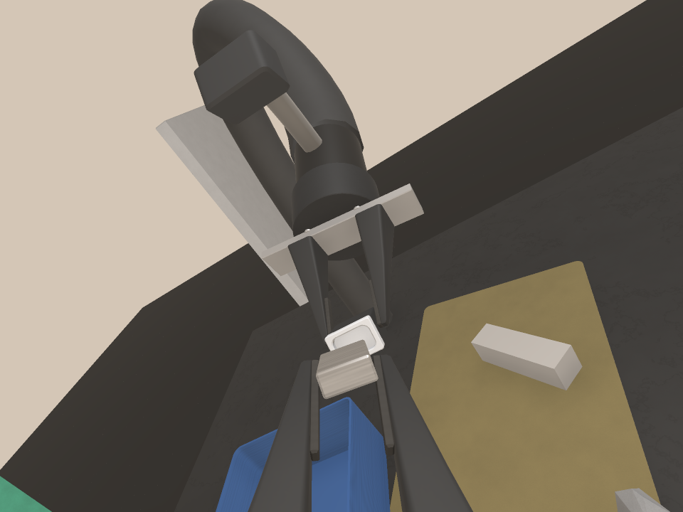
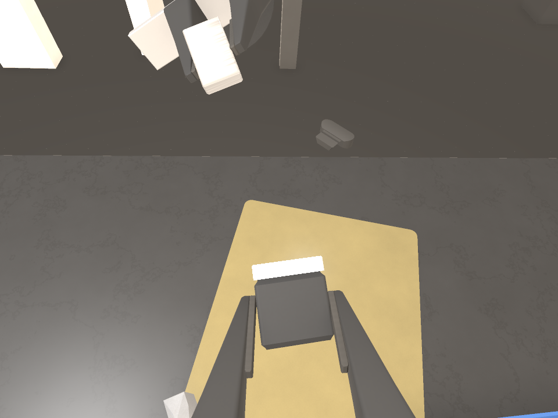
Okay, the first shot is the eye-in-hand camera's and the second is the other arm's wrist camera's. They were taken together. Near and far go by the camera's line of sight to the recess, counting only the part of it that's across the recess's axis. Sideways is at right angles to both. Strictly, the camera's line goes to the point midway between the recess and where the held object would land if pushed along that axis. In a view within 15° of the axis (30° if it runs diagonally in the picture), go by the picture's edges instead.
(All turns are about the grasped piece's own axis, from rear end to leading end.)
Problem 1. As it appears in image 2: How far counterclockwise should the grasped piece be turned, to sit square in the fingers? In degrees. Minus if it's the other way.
16

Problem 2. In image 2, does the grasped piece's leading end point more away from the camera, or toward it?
toward
